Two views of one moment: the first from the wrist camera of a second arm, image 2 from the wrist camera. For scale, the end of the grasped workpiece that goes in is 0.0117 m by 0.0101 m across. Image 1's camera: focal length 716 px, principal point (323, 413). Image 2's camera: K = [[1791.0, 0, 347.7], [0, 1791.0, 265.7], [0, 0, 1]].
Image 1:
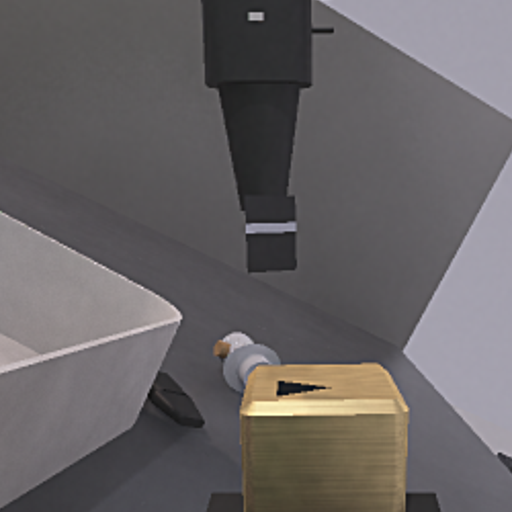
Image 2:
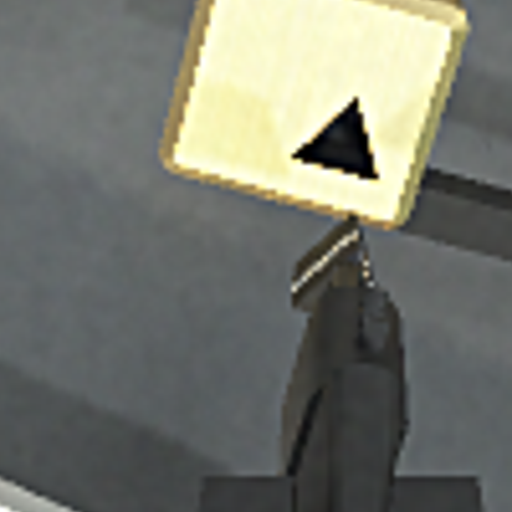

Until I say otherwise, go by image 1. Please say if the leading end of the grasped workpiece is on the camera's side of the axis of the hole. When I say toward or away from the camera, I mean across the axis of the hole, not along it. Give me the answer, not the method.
yes
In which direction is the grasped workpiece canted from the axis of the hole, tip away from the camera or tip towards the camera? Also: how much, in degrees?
0.0°
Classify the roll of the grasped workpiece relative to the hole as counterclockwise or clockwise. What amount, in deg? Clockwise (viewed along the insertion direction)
0.0°
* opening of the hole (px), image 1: (295, 388)
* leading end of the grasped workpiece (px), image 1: (264, 270)
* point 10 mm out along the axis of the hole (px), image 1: (294, 344)
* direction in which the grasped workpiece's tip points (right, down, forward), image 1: [0.01, 0.96, 0.29]
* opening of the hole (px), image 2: (342, 145)
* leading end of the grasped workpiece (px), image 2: (341, 252)
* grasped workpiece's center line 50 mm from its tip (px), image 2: (340, 422)
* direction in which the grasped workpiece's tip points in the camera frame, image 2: [0.00, -0.38, 0.92]
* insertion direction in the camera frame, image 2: [0.00, -0.38, 0.92]
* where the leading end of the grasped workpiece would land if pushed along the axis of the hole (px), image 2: (342, 186)
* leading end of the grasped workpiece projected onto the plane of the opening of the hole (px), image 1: (268, 390)
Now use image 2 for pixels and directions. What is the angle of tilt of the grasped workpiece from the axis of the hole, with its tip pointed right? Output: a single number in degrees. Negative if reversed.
0.0
